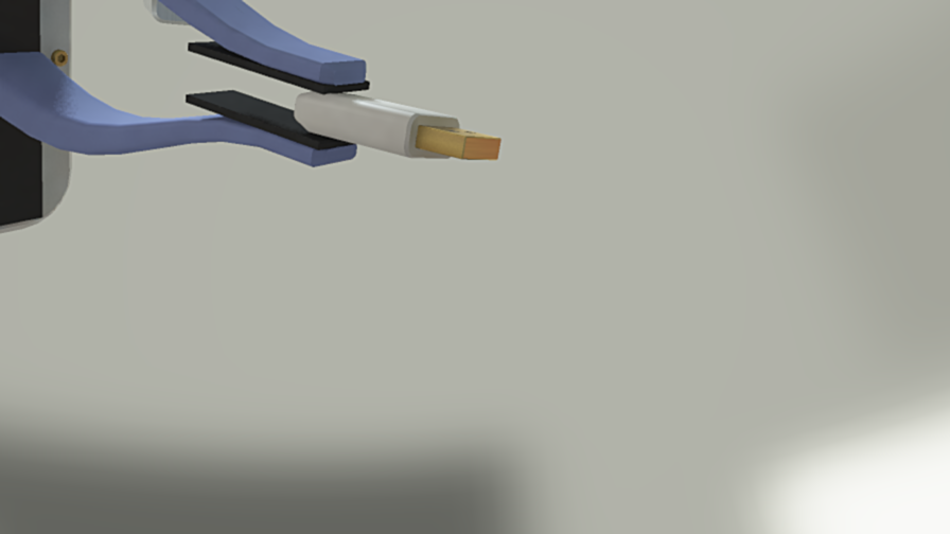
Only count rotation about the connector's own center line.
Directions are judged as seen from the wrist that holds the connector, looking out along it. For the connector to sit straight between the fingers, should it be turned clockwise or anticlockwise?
Clockwise
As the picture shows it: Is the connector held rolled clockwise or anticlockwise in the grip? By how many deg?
7.3 degrees clockwise
